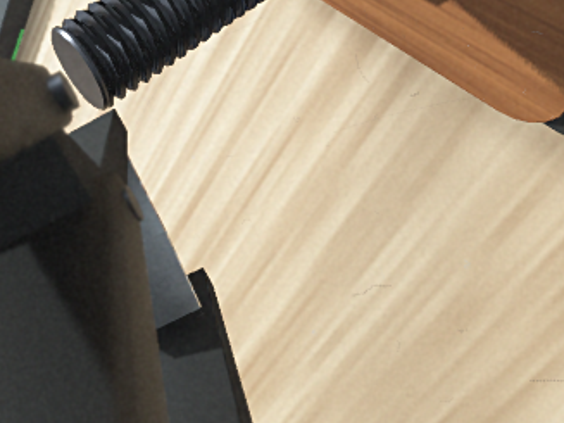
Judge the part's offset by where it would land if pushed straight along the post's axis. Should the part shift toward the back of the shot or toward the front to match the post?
Toward the back
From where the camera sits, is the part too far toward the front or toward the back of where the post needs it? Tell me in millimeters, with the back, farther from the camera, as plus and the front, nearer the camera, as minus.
-3 mm
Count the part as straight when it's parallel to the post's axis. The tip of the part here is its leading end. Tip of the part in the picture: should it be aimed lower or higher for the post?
higher
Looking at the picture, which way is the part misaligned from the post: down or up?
Down
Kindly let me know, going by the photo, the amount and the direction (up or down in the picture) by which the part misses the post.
Down, 35 mm
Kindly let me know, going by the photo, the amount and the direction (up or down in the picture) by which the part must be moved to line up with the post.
Up, 35 mm
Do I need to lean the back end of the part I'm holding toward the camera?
Yes.
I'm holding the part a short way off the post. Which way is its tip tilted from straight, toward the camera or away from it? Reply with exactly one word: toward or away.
toward
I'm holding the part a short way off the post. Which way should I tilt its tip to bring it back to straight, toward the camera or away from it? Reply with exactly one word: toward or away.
away
